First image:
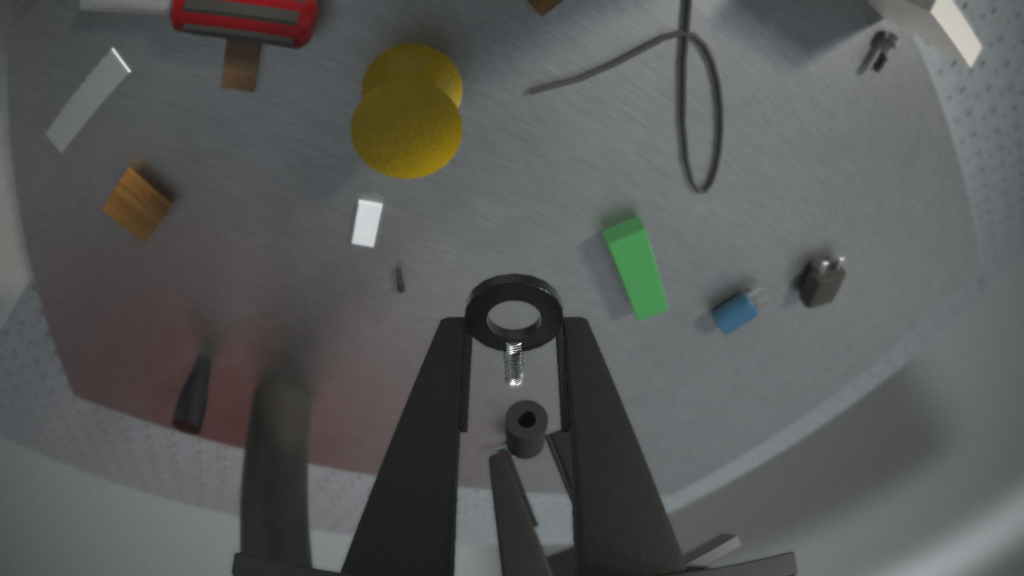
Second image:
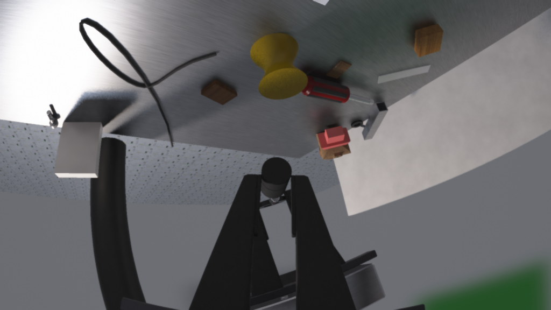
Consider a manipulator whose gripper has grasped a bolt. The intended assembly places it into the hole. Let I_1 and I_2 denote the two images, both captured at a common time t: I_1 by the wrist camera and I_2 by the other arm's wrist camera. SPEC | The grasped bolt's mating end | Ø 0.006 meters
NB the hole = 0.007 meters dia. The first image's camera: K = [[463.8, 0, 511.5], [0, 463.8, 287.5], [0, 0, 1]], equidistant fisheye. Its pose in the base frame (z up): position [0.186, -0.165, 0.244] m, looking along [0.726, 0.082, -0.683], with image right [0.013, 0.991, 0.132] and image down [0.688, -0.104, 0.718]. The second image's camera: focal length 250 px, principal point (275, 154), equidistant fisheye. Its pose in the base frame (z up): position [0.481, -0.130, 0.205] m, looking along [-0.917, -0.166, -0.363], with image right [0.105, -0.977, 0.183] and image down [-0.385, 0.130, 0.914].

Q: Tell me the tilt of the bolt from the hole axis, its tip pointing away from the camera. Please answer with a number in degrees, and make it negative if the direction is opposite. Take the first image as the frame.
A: -9
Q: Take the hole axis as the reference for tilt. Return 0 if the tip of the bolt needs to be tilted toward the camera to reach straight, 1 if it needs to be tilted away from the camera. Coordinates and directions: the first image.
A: 1
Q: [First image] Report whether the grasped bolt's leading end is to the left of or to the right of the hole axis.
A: Left
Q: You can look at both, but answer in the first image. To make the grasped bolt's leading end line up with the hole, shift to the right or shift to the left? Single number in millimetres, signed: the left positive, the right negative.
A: -4.8
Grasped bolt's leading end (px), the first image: (513, 378)
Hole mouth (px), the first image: (526, 419)
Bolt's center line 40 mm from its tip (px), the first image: (514, 279)
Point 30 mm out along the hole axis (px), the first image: (528, 380)
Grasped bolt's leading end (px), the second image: (275, 197)
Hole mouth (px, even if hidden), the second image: (273, 186)
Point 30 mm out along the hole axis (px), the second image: (269, 200)
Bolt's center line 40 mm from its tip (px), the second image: (268, 204)
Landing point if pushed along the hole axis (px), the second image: (280, 183)
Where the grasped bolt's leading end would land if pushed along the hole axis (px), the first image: (513, 417)
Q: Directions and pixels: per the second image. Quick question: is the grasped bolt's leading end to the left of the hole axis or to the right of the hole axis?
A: Right
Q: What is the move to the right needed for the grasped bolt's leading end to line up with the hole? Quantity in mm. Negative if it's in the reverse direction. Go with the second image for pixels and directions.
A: -3.7
